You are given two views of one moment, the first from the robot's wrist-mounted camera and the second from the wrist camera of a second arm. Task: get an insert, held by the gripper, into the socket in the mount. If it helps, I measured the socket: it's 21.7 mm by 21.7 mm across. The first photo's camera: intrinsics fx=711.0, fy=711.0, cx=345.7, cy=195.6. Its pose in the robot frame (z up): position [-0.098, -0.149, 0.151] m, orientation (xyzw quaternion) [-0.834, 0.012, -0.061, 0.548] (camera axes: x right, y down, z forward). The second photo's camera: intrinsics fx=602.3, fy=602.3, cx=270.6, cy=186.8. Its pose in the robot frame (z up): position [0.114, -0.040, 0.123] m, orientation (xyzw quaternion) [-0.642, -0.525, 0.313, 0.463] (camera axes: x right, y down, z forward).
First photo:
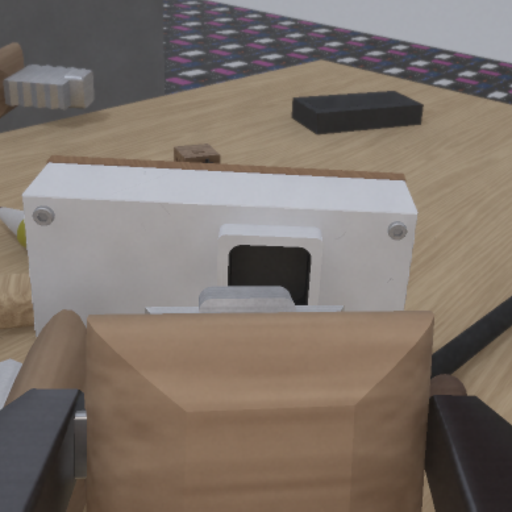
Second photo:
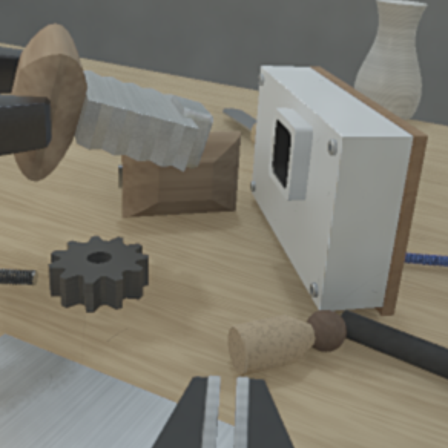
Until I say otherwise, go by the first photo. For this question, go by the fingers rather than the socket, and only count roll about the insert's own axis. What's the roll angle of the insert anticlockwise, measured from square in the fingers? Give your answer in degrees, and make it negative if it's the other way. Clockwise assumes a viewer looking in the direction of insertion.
1
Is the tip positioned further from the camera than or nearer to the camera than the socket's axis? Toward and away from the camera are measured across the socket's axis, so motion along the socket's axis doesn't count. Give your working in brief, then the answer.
The first photo: tip at [243, 329], socket at [268, 282]
The second photo: tip at [198, 135], socket at [281, 153]
Let g be the gap along the axis, d the offset away from the first photo's camera, and s the offset to the right in the first photo
s ≈ -5.7 mm
In the first photo it looks 11.1 mm out along the axis: 0.51 g + 0.86 d + 0.02 s = 11.1
In the second photo it looks 30.9 mm out along the axis: 0.96 g + 0.1 d - 0.27 s = 30.9
Solving: g = 31.2 mm, d = -5.4 mm
So: nearer
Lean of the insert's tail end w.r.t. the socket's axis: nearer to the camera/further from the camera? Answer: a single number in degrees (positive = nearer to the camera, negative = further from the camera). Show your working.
If it were straight, the insert would be seen about 34° from end-on
It's seen about 18° from end-on
Its tail end leans 34 - 18 = 16° nearer to the camera, so its tip points further from the camera
So: 16
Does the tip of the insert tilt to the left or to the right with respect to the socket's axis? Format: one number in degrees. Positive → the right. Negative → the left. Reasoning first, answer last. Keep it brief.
Tip at [243, 329]
50 mm back along its center line: [261, 421]
If it were straight, that would be at [230, 493]
The difference has a component of 27.2 px to the right
At about 5.9 px/mm, that's 27.2 / 5.9 = 4.6 mm
Its tail end leans asin(4.6 / 50) = 5° that way, so its tip points to the left
So: -5
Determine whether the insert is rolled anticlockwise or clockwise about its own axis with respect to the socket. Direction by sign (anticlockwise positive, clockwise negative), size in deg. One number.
0
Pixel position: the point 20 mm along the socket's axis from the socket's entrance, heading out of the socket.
[267, 322]
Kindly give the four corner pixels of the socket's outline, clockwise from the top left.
[230, 246], [310, 249], [304, 316], [228, 313]
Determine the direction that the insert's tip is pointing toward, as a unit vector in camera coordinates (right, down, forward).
[-0.20, -0.13, 0.97]
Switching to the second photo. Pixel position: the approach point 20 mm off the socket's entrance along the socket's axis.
[230, 153]
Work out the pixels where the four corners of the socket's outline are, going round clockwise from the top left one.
[276, 118], [291, 134], [286, 190], [271, 169]
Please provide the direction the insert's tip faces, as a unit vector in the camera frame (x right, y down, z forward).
[0.87, 0.20, 0.44]
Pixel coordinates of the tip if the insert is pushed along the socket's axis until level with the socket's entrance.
[278, 135]
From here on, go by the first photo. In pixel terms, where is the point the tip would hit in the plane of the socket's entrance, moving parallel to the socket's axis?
[249, 265]
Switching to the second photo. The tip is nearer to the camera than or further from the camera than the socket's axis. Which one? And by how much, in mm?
further, 3.7 mm
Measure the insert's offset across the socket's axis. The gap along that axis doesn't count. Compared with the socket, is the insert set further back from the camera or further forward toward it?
Further back
